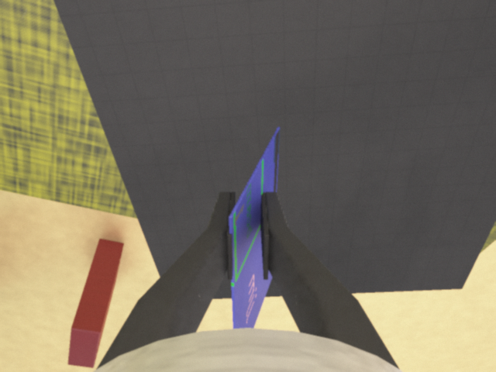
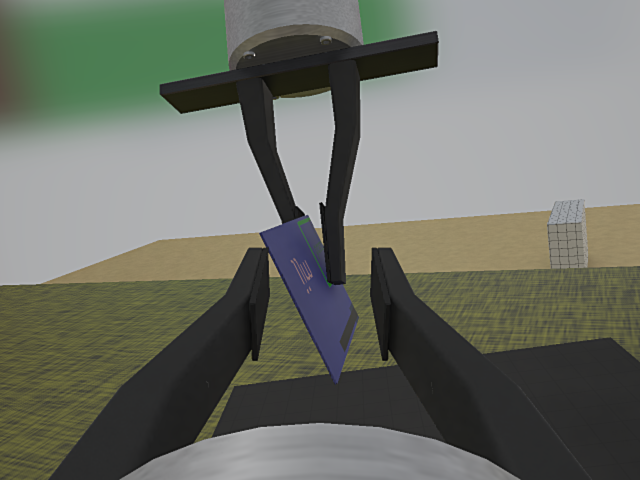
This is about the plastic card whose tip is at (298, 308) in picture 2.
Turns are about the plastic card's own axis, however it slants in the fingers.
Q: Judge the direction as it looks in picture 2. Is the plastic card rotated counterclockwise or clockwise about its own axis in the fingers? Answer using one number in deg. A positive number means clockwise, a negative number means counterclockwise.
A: -18

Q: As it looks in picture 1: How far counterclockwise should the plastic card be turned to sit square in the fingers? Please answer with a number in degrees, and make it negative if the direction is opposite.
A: +18

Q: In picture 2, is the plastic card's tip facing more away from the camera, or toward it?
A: toward

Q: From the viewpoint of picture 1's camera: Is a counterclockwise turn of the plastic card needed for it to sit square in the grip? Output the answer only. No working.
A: yes

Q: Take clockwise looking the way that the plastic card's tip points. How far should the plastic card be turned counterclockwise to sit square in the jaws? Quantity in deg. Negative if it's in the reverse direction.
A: +18
